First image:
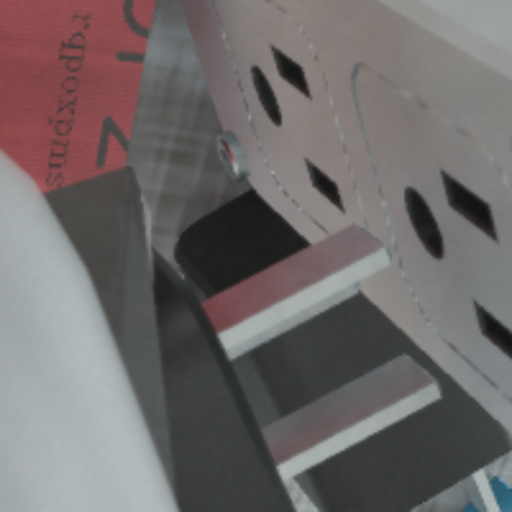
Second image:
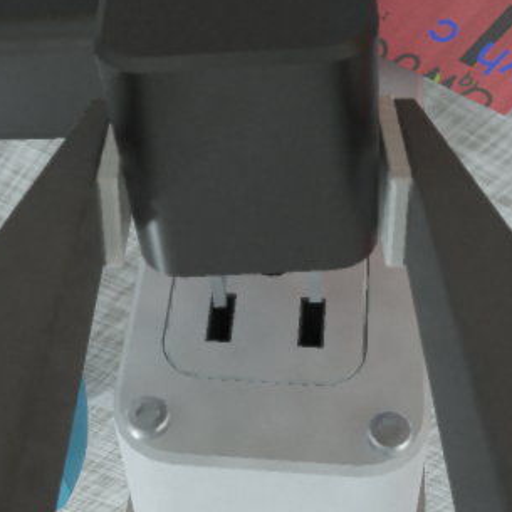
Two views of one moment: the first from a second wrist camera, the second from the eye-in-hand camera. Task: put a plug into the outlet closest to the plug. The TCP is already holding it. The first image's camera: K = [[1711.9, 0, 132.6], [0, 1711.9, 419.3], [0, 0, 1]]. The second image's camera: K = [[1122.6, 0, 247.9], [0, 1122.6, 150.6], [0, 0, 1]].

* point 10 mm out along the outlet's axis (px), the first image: [348, 299]
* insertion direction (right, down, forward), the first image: [0.90, -0.43, 0.09]
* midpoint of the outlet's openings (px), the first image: [455, 248]
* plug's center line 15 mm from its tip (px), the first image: [215, 372]
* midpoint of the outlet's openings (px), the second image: [269, 290]
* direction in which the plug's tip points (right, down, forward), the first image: [0.88, -0.46, 0.07]
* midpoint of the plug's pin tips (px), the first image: [376, 288]
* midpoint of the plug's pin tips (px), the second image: [267, 257]
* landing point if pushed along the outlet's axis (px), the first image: [456, 250]
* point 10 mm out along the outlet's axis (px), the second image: [267, 245]
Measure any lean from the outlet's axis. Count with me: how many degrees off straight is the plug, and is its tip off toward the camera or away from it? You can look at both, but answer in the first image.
2 degrees, toward the camera.
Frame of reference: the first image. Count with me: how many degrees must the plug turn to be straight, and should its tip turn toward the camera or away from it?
2 degrees, away from the camera.
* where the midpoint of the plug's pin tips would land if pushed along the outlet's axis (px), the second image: [268, 290]
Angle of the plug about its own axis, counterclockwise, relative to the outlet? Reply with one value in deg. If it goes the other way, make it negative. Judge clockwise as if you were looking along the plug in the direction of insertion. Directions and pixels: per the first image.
5
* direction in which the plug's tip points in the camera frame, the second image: [0.08, 0.70, 0.71]
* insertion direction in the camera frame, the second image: [0.03, 0.69, 0.72]
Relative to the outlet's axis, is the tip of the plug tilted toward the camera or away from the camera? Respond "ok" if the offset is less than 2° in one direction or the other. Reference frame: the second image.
ok
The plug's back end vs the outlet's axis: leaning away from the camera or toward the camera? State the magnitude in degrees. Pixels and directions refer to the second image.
0°
